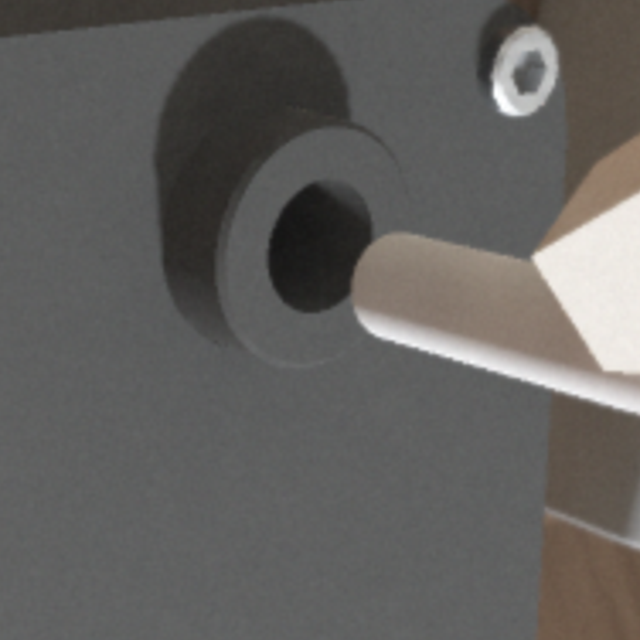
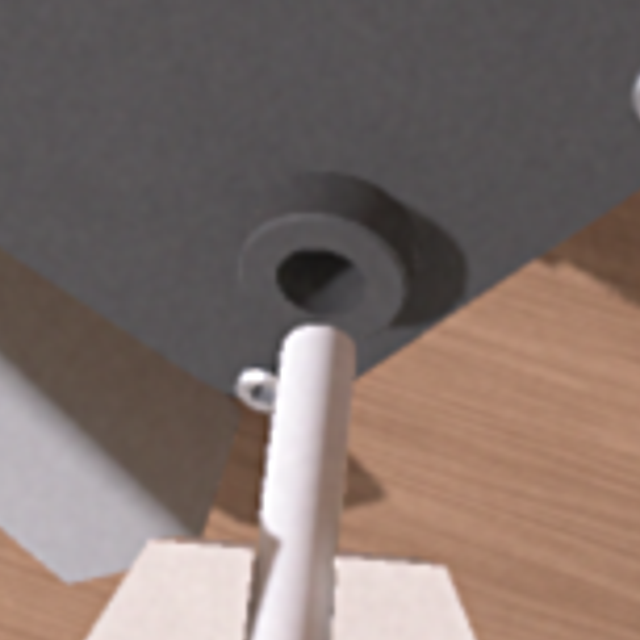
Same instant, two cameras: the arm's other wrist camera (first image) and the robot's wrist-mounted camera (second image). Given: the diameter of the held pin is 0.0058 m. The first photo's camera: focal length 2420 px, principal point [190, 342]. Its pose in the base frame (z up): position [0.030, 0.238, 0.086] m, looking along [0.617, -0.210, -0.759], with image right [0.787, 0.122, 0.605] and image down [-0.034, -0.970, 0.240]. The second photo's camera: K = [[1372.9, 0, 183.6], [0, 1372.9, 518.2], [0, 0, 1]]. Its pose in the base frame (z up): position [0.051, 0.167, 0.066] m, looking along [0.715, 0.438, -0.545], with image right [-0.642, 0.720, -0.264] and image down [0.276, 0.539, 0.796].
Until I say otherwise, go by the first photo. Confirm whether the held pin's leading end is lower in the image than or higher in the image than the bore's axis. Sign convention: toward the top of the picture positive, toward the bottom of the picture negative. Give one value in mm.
-0.8
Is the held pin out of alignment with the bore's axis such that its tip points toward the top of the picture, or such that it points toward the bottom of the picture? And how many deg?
down, 2°
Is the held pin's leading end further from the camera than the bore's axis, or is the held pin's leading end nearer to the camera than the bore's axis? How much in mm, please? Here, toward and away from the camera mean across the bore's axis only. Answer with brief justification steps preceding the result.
The first photo: tip at [395, 285], bore at [321, 246]
The second photo: tip at [320, 351], bore at [321, 283]
Let g be the gap along the axis, d the offset away from the first photo's camera, and s the offset downward in the first photo
s ≈ 0.8 mm
In the first photo it looks 4.5 mm out along the axis: 0.68 g + 0.73 d = 4.5
In the second photo it looks 1.5 mm across the axis (right is positive): -0.75 d - 0.66 s = 1.5
Solving: g = 9.5 mm, d = -2.7 mm
So: nearer, 2.7 mm
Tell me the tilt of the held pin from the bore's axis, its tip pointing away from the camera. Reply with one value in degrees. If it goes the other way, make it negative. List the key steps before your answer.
Tip at [395, 285]
10 mm back along its center line: [512, 316]
If it were straight, that would be at [527, 329]
The difference has a component of 17.2 px nearer to the camera
At about 13.42 px/mm, that's 17.2 / 13.42 = 1.3 mm
Its tail end leans asin(1.3 / 10) = 7° that way, so its tip points further from the camera
So: 7
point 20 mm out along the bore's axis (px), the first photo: [573, 328]
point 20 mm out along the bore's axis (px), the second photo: [266, 466]
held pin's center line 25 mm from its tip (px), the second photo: [290, 614]
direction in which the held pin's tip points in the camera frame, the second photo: [0.14, -0.79, 0.59]
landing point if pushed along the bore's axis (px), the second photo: [343, 269]
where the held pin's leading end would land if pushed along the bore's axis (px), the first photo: [284, 248]
